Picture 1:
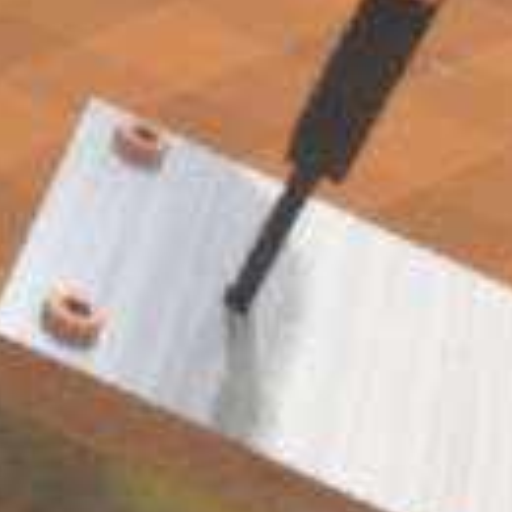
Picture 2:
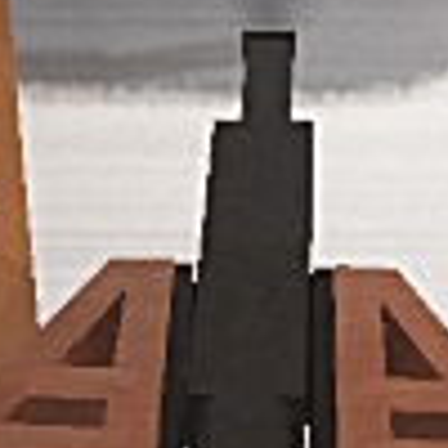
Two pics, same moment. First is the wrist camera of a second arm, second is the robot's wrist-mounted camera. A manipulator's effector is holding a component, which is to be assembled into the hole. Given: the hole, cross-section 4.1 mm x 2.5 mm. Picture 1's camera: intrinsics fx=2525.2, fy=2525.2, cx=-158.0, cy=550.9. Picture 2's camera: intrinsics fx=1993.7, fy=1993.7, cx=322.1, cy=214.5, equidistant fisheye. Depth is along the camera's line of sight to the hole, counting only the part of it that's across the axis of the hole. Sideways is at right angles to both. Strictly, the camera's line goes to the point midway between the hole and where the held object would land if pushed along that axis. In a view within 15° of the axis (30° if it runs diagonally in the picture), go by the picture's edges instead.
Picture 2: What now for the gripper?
It's lined up and straight, so push it straight in.
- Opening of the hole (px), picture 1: (237, 299)
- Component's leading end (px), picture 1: (239, 298)
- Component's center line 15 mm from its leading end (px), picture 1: (320, 148)
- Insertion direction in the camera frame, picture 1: [-0.33, 0.73, 0.60]
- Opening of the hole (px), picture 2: (268, 44)
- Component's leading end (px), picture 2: (270, 47)
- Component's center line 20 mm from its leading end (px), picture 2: (261, 190)
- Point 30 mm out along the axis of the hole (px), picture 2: (259, 272)
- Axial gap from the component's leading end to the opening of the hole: 0.2 mm
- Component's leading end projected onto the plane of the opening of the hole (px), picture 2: (270, 46)
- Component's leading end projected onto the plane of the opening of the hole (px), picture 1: (238, 299)
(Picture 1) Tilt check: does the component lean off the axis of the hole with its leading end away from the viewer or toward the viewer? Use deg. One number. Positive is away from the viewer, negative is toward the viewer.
1
